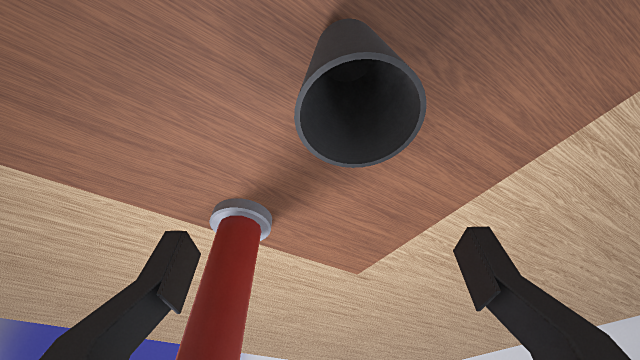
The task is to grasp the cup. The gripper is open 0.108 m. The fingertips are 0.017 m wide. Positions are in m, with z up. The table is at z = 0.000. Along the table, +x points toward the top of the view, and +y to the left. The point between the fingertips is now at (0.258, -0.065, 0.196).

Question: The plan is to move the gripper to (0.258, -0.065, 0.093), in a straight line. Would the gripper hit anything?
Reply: Yes.

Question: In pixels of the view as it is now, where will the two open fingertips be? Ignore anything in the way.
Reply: (244, 110) and (403, 107)
